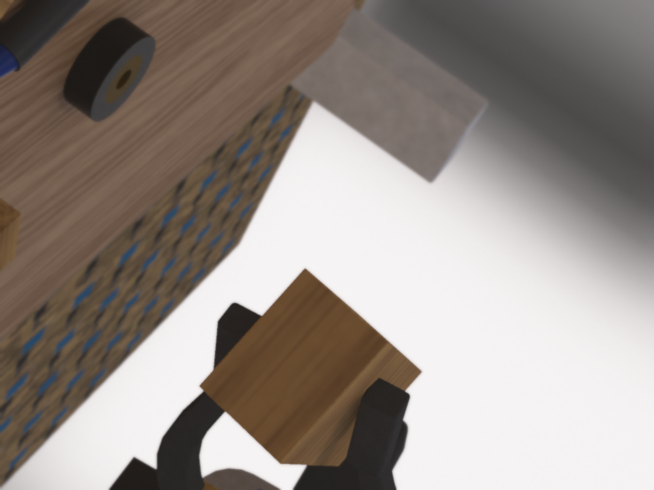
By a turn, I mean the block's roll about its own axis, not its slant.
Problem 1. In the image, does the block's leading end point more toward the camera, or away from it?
toward
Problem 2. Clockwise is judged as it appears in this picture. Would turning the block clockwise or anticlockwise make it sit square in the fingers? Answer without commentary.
anticlockwise
